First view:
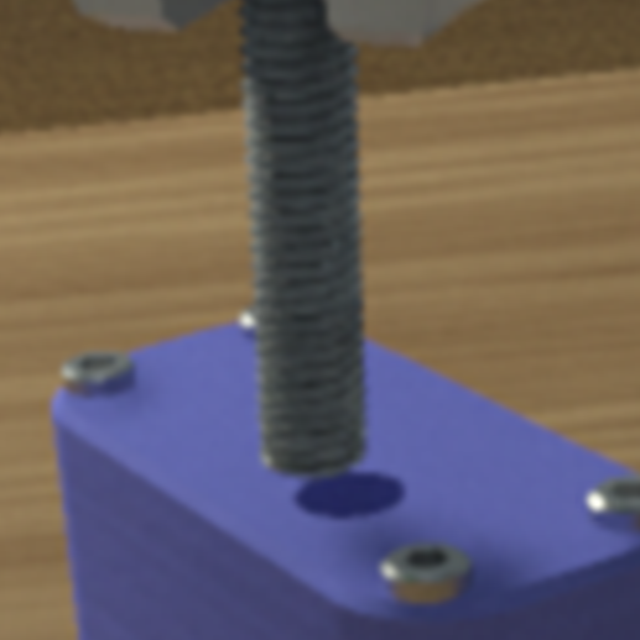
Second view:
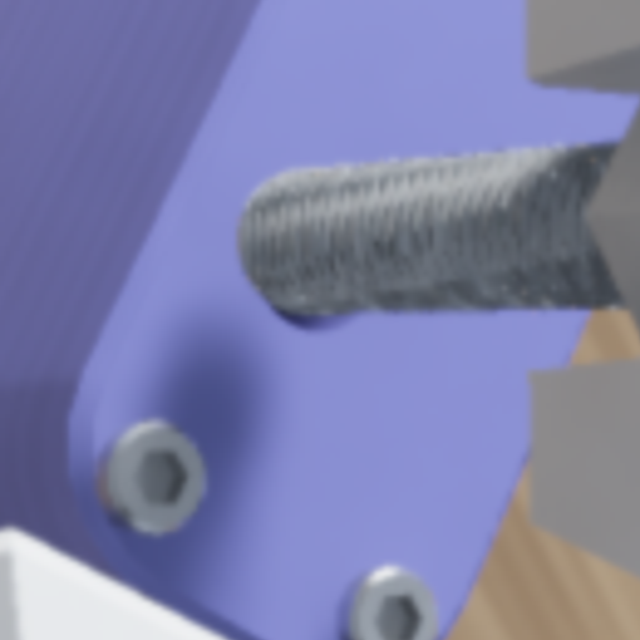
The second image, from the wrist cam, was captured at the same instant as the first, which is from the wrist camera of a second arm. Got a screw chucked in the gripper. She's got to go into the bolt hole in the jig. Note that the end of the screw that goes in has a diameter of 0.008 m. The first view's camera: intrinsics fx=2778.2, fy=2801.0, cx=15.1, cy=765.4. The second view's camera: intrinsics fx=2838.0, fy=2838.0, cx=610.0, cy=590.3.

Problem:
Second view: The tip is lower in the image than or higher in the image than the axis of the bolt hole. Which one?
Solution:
higher
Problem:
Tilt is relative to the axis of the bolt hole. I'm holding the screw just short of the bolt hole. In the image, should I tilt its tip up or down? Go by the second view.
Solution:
Down
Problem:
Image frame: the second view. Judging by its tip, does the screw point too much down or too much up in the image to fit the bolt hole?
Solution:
up
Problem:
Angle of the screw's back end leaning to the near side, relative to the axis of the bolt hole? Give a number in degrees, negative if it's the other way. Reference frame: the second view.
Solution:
3
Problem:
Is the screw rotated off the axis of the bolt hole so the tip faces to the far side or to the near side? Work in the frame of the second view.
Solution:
far side
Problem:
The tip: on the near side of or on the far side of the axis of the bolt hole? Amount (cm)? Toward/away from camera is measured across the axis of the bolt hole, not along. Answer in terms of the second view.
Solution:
0.40 cm to the near side
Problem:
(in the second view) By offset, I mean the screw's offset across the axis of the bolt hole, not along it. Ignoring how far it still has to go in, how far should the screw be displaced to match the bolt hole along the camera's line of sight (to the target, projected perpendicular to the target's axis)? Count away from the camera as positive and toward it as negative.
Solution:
+4.0 mm
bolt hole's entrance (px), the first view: [350, 494]
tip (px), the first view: [314, 456]
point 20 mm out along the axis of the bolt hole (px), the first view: [333, 234]
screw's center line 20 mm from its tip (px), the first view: [304, 193]
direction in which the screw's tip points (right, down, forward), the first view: [0.09, 0.83, 0.54]
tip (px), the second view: [297, 242]
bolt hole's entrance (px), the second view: [316, 259]
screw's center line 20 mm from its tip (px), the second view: [493, 232]
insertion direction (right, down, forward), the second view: [-0.61, -0.01, 0.79]
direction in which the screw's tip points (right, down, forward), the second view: [-0.57, -0.07, 0.82]
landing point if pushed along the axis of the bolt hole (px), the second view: [253, 249]
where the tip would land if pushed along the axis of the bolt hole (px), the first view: [318, 515]
